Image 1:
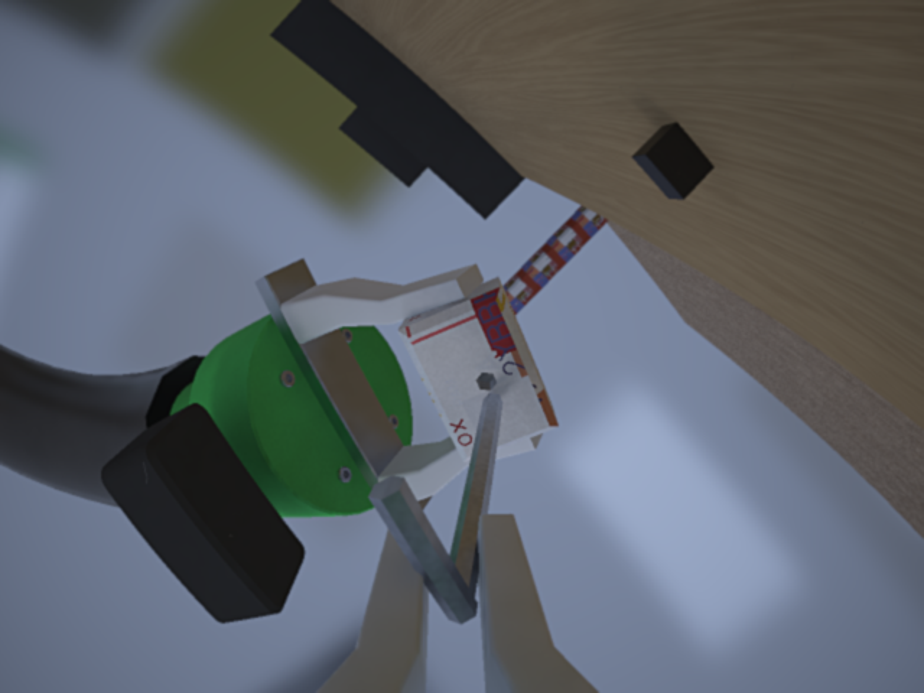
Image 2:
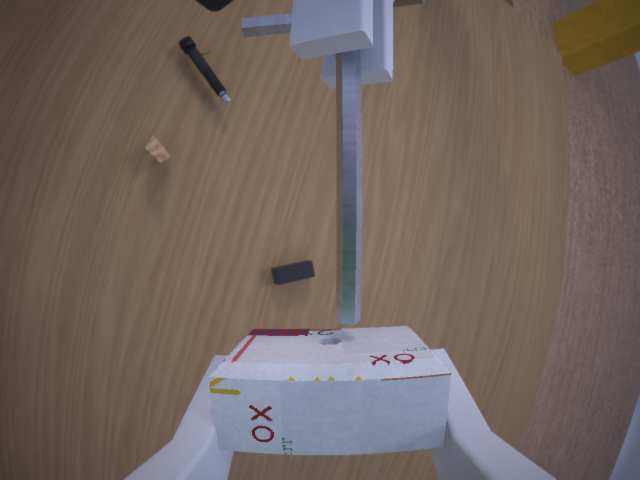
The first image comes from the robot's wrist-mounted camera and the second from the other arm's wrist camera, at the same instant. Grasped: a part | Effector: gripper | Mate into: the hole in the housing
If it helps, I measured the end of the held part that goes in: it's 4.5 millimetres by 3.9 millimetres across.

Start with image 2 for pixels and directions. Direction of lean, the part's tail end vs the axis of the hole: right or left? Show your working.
Tip at [348, 321]
30 mm back along its center line: [349, 157]
If it were straight, that would be at [344, 160]
The difference has a component of 4.7 px right
At about 5.51 px/mm, that's 4.7 / 5.51 = 0.9 mm
Its tail end leans asin(0.9 / 30) = 2° that way, so its tip points left
=> Right
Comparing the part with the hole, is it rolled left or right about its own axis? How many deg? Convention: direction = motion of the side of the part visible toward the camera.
Left, 2°
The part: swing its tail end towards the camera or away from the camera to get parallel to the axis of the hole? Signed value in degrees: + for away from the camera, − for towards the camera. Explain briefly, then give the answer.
If it were straight, the part would be seen about 77° from end-on
It's seen about 70° from end-on
Its tail end leans 77 - 70 = 7° towards the camera, so its tip points away from the camera
=> 7
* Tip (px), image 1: [493, 400]
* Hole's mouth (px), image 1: [486, 381]
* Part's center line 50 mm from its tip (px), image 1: [464, 563]
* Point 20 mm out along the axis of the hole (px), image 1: [487, 419]
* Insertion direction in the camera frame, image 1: [0.04, -0.30, 0.95]
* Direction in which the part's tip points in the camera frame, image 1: [0.13, -0.36, 0.92]
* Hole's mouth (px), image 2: [329, 341]
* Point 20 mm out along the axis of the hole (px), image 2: [327, 234]
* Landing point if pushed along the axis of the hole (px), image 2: [348, 340]
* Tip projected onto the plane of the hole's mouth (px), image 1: [492, 394]
